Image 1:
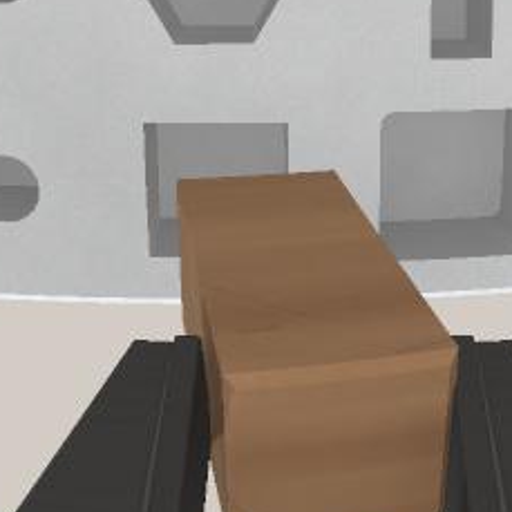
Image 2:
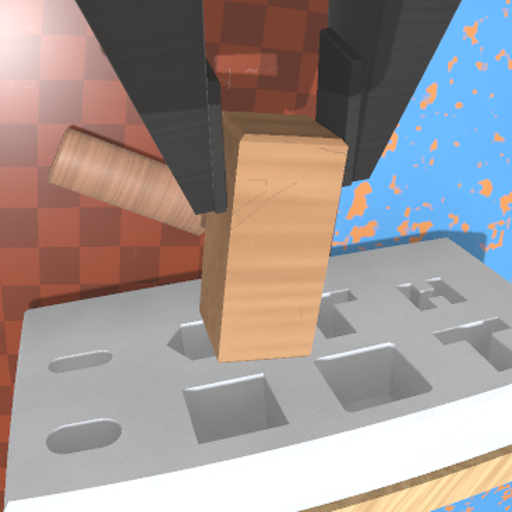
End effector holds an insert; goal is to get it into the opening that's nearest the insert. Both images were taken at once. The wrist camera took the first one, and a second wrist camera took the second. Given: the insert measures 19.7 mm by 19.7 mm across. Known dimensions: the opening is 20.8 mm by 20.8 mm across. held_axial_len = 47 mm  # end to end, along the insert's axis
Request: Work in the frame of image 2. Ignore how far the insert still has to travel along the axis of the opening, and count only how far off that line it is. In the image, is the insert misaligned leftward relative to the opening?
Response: No

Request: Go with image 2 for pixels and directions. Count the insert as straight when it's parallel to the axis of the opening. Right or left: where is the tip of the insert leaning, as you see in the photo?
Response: left

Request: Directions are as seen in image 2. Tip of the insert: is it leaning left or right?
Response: Left.

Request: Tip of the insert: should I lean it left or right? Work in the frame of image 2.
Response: Right.
